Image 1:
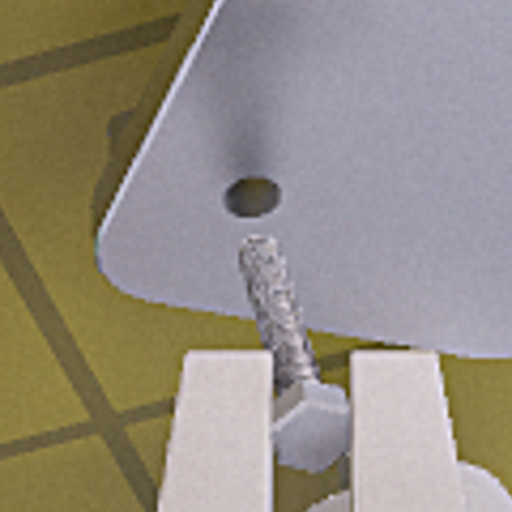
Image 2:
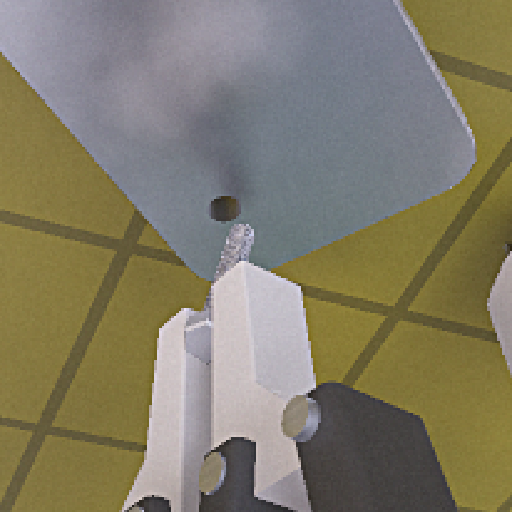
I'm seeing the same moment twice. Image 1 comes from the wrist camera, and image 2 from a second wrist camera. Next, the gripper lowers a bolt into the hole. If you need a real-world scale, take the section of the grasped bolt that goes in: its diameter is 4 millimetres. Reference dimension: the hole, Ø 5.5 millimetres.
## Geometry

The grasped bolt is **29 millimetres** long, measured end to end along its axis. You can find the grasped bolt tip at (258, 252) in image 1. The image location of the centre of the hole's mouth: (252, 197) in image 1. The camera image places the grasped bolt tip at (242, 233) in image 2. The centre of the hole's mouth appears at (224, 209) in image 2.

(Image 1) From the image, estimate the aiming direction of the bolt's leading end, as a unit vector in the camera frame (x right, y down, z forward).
[-0.17, -0.39, 0.91]

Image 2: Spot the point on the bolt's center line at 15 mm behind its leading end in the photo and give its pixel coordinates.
(225, 285)

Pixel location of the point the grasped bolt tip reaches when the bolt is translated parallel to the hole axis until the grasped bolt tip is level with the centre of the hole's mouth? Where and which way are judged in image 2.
(240, 217)

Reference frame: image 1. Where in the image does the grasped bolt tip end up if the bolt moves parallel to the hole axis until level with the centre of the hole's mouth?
(253, 221)

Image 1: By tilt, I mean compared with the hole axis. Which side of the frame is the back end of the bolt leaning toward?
Right

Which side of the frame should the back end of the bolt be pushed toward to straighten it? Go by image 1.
Left

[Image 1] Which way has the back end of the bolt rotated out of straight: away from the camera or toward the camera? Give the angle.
Toward the camera, 18°

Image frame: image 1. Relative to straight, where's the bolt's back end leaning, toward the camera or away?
It's leaning toward the camera.

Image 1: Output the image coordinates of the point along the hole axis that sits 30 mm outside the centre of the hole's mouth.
(296, 469)

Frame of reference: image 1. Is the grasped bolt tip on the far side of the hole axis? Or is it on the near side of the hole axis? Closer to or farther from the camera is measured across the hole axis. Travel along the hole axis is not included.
far side
